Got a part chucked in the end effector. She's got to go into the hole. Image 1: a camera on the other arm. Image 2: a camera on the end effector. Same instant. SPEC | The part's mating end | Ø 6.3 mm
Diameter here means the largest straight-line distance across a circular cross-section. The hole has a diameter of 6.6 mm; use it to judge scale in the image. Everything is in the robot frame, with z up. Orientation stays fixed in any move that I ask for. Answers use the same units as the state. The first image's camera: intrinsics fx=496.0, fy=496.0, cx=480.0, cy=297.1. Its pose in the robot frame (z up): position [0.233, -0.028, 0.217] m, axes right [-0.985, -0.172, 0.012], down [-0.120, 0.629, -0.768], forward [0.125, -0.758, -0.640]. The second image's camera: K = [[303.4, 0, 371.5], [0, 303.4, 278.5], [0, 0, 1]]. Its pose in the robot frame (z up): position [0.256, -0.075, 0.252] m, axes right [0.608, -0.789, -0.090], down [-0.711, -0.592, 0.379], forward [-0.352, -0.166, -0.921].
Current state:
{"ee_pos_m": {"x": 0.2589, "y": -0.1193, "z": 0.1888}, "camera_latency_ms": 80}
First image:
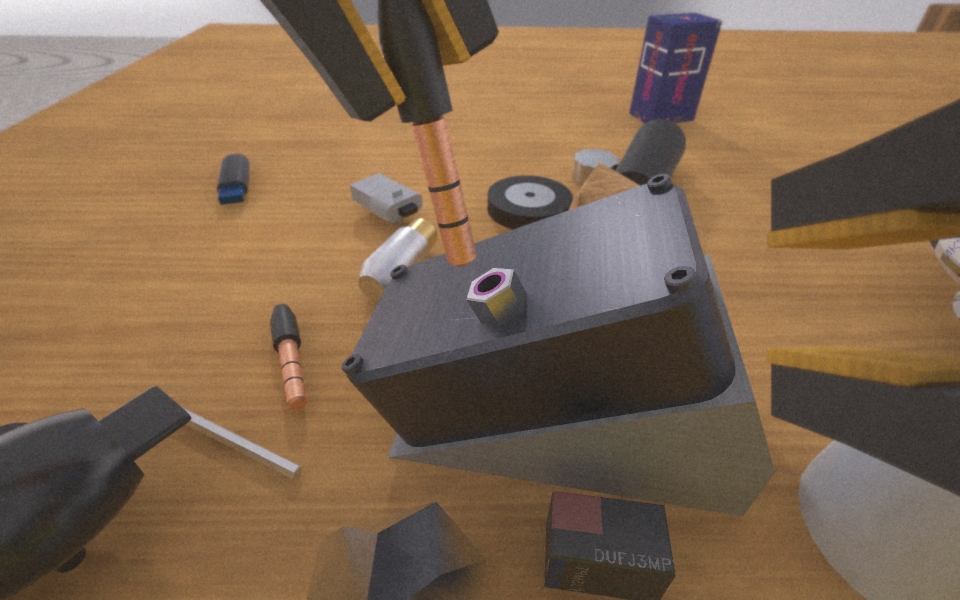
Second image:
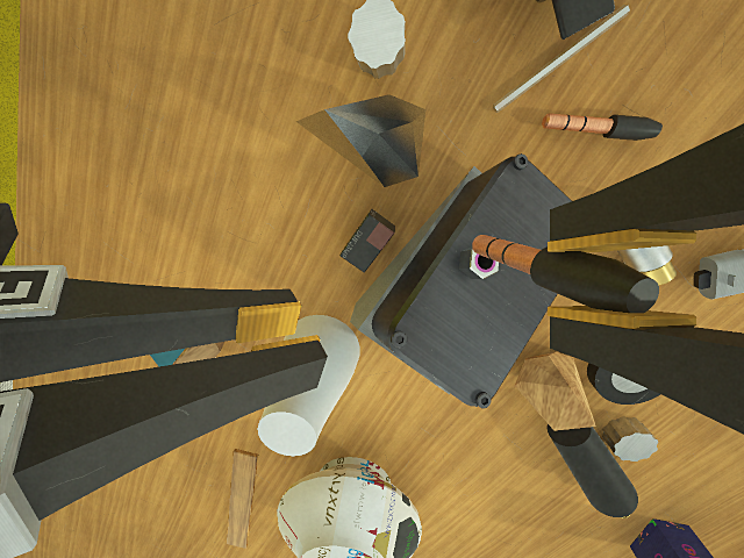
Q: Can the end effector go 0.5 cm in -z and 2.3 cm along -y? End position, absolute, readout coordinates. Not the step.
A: {"x": 0.2589, "y": -0.1423, "z": 0.1838}
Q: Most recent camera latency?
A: 80 ms
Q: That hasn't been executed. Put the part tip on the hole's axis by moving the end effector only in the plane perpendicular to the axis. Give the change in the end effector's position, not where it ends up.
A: {"x": 0.0027, "y": -0.0115, "z": -0.0014}
